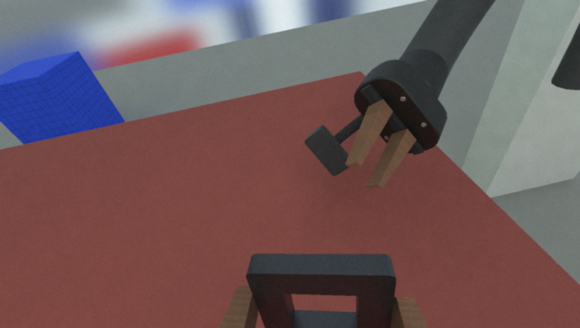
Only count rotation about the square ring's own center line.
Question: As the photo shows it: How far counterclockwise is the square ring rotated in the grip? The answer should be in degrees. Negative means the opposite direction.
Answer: 6
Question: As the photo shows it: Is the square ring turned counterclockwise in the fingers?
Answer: Yes
